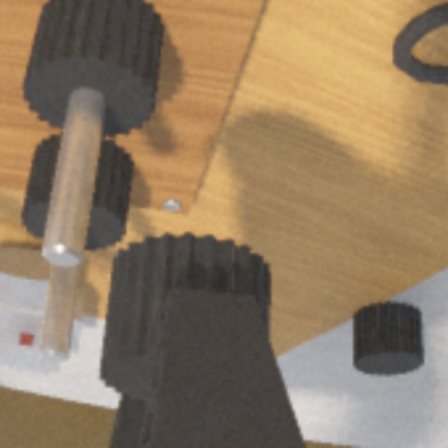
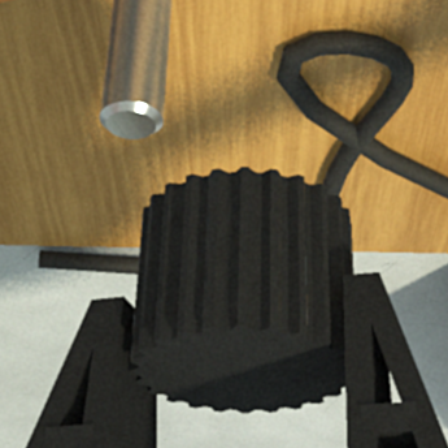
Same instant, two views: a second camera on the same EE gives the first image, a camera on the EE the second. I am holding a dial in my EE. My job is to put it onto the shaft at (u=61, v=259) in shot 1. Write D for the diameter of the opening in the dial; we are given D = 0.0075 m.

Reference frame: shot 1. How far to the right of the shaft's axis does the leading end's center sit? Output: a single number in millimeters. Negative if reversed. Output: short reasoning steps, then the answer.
Leading end at [191, 270], shaft at [61, 259]
Gap along the axis ≈ 2.0 mm
Pushed straight on, it lands at [192, 260]
Its miss has a component of 130.3 px right
Scale that way ≈ 5.96 px/mm
Offset = 130.3 / 5.96 = 21.9 mm
So: +21.9
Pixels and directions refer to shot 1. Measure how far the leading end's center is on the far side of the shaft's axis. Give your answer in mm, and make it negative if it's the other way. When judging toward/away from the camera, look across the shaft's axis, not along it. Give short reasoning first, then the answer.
Shot 1: leading end at [191, 270], shaft at [61, 259]
Shot 2: leading end at [246, 223], shaft at [130, 125]
Let g be the gap along the axis, d the offset away from shot 1's camera, and s the offset to the right in shot 1
s ≈ 21.9 mm
In shot 1 it looks -1.4 mm out along the axis: 0.9 g + 0.44 d - 0.04 s = -1.4
In shot 2 it looks 15.5 mm across the axis (right is positive): -0.87 d + 0.49 s = 15.5
Solving: g = 2.1 mm, d = -5.5 mm
So: -5.5
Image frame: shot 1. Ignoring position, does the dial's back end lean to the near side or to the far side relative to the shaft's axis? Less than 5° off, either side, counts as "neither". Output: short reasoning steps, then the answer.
If it were straight, the dial would be seen about 64° from end-on
It's seen about 64° from end-on
Its back end leans 64 - 64 = 0°
So: neither
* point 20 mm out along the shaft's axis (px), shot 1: [44, 369]
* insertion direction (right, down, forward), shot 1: [0.07, -0.84, 0.54]
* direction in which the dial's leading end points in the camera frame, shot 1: [0.07, -0.84, 0.54]
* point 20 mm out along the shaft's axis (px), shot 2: [115, 287]
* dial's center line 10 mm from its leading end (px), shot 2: [245, 296]
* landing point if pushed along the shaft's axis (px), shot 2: [246, 209]
